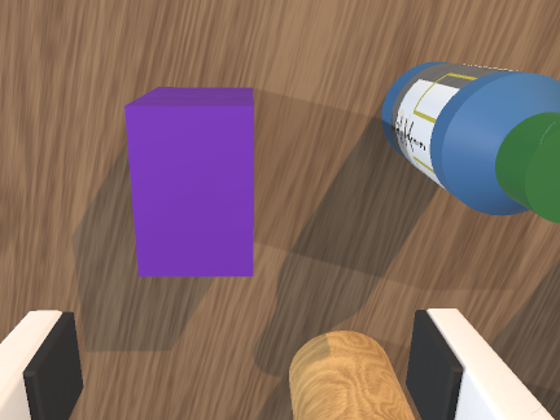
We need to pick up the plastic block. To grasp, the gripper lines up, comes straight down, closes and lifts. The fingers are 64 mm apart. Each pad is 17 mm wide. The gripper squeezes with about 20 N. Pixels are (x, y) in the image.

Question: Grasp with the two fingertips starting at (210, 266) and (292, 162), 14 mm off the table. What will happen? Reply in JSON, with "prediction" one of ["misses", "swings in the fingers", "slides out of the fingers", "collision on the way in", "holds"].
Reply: {"prediction": "slides out of the fingers"}
